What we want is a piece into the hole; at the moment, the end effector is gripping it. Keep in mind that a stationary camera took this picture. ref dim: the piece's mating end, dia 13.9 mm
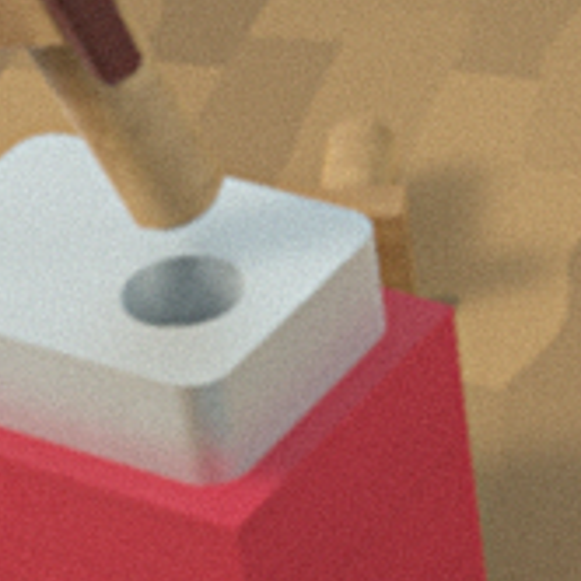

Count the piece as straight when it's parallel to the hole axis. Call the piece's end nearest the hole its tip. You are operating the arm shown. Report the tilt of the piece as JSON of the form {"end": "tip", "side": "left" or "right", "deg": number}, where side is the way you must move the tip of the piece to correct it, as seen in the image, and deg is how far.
{"end": "tip", "side": "left", "deg": 19.6}
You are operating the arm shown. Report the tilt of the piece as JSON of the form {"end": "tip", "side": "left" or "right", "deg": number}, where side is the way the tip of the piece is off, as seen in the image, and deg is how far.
{"end": "tip", "side": "right", "deg": 19.6}
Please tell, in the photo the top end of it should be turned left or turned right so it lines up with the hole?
right
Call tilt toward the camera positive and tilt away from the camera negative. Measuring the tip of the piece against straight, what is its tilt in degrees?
+7.3°
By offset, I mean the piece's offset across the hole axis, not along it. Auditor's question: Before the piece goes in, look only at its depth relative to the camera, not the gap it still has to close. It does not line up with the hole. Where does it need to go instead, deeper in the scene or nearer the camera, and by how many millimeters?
Nearer the camera, 11.3 mm
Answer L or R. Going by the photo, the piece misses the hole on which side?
R
